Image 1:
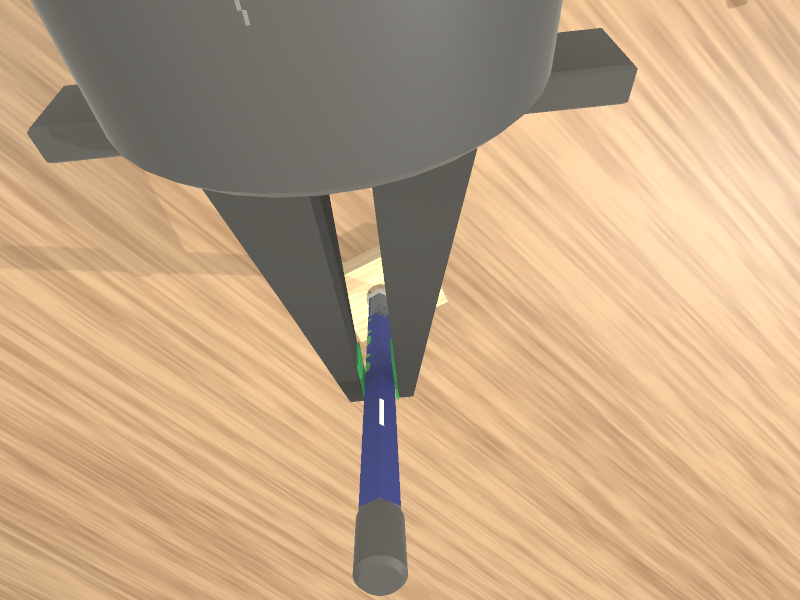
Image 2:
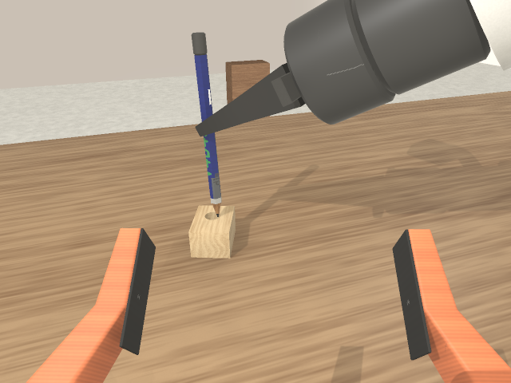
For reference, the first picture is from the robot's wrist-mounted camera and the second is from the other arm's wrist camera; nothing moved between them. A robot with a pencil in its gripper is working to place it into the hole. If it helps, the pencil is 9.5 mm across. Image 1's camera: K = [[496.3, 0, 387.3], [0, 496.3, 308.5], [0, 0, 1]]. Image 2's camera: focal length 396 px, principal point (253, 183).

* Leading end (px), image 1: (379, 287)
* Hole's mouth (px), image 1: (380, 298)
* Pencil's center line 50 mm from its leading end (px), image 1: (379, 339)
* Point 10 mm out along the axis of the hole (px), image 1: (380, 306)
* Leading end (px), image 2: (218, 216)
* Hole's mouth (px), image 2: (212, 215)
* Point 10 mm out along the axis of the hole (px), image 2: (211, 205)
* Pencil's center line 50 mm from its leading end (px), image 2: (211, 159)
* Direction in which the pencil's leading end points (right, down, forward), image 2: [0.06, 0.91, 0.41]
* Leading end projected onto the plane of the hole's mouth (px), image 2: (218, 217)
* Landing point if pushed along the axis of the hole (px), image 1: (379, 287)
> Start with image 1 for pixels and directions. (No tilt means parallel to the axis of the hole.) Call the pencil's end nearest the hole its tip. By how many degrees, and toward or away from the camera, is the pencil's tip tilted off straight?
3 degrees, toward the camera.
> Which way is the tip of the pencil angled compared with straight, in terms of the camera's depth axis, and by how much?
Toward the camera, 3°
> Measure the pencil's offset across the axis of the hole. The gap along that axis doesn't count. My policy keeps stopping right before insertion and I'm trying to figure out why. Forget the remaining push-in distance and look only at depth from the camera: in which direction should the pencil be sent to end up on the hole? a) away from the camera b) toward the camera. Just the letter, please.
a
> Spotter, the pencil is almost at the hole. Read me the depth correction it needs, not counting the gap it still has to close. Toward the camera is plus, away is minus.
-5.0 mm
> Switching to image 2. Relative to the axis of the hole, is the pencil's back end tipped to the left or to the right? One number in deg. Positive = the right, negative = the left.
-2
